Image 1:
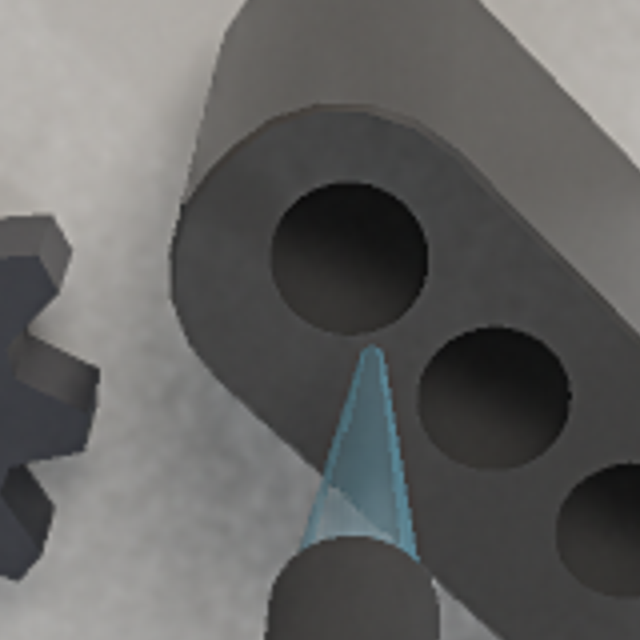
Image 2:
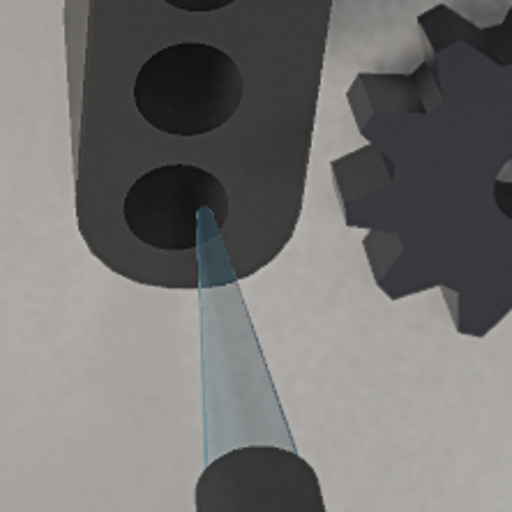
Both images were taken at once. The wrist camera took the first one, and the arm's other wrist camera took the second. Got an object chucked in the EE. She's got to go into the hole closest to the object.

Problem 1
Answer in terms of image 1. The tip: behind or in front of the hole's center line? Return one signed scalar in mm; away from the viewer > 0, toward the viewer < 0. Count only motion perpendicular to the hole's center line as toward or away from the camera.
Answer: 4.1
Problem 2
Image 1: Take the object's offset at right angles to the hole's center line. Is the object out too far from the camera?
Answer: Yes
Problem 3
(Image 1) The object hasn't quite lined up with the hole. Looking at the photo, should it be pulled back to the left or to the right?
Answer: It should be pulled back to the left.
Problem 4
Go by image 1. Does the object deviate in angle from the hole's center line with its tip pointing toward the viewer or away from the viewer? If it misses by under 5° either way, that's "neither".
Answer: neither
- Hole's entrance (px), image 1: (349, 259)
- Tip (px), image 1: (372, 357)
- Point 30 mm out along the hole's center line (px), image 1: (330, 450)
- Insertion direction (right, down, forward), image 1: [0.03, -0.59, 0.80]
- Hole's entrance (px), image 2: (176, 207)
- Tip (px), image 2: (204, 213)
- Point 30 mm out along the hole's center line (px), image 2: (210, 420)
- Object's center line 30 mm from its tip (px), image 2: (247, 439)
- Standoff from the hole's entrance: 6.5 mm
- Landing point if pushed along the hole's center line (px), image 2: (197, 174)
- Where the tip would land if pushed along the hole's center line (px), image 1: (374, 319)
